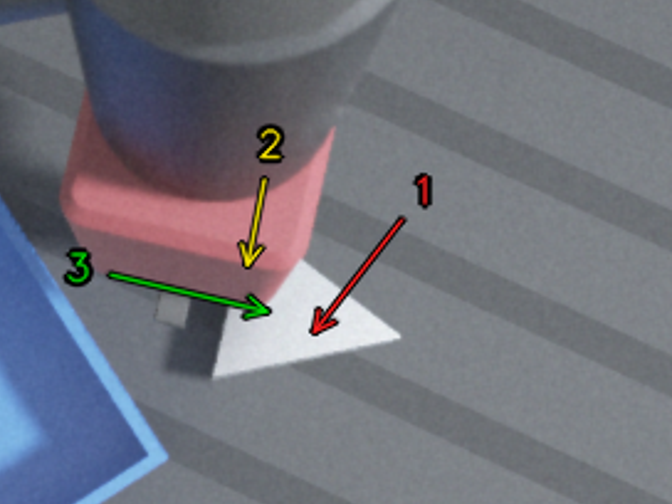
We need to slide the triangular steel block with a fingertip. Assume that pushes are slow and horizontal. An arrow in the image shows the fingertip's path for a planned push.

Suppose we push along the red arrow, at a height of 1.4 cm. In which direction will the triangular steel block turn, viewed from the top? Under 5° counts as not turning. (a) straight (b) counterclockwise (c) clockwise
c
